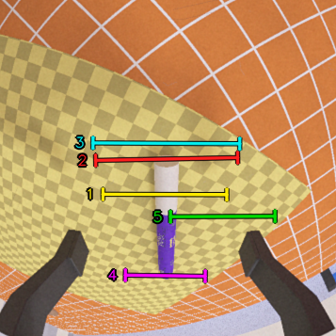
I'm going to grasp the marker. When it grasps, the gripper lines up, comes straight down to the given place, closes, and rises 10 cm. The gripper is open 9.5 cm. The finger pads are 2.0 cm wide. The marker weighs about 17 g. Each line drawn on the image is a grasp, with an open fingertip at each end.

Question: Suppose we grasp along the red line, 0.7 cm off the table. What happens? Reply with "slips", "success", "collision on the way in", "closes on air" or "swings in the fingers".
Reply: success
